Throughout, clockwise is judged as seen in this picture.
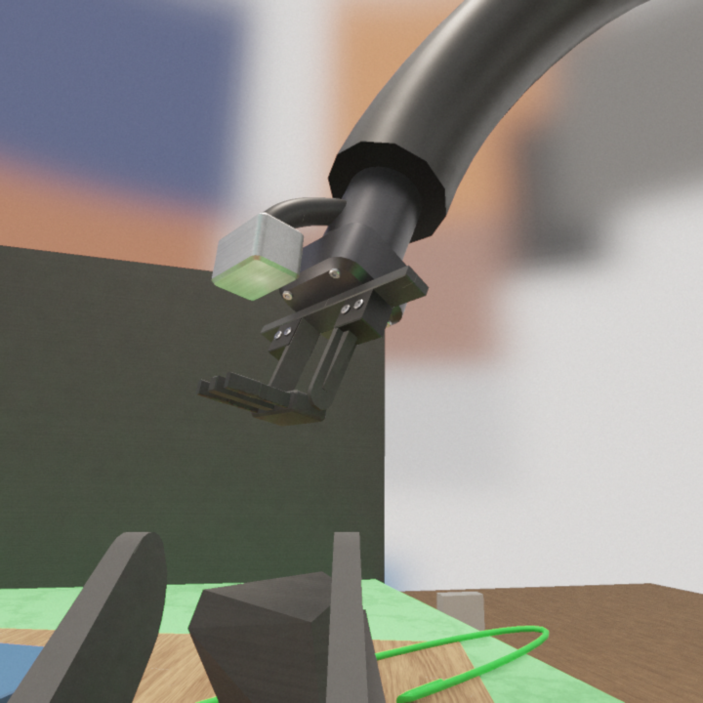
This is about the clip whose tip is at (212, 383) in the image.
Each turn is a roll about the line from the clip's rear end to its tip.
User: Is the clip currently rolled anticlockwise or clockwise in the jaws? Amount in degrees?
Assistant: 2.5° clockwise
